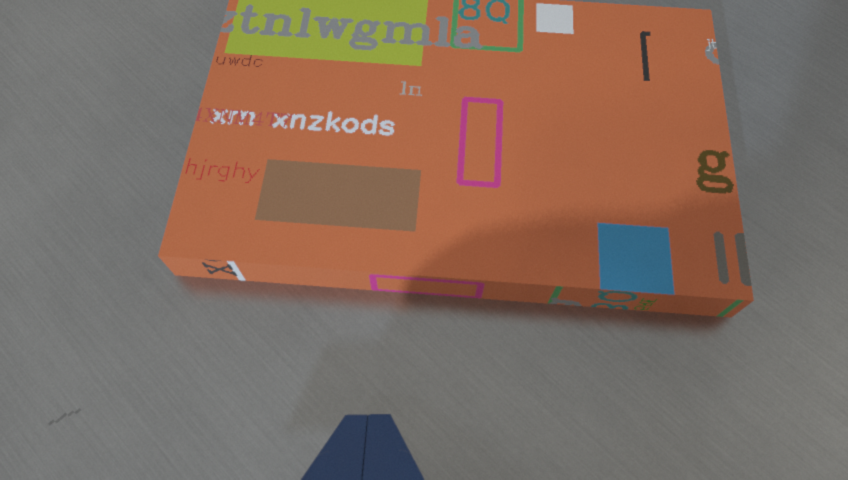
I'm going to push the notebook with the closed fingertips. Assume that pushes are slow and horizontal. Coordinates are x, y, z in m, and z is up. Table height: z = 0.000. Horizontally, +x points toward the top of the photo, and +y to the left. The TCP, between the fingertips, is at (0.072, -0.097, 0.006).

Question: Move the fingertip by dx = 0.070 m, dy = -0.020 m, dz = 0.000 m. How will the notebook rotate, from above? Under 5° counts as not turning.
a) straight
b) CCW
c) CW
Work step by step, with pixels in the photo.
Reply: The push goes from (369, 438) to (458, 158).
In the photo, it goes mostly up.
The center of mass is at (461, 133).
The push's line passes through the center of mass.
Pushing up, through the center of mass, slides it with almost no turn.
Answer: a
